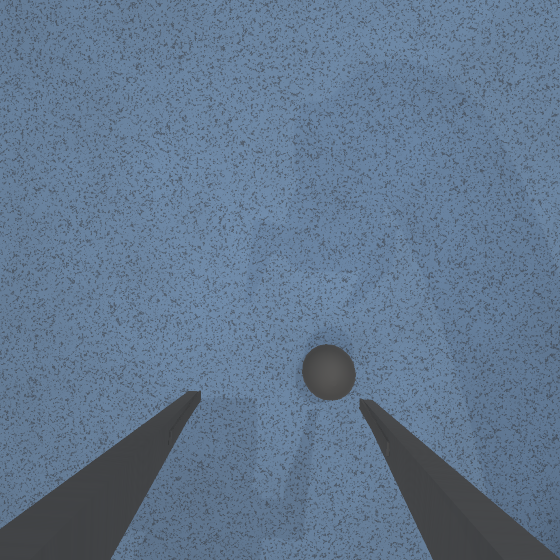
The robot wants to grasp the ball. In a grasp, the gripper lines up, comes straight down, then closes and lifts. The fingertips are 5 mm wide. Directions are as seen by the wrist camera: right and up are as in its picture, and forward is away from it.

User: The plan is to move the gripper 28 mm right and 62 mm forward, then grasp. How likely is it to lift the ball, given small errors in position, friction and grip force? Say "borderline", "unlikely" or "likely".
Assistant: borderline
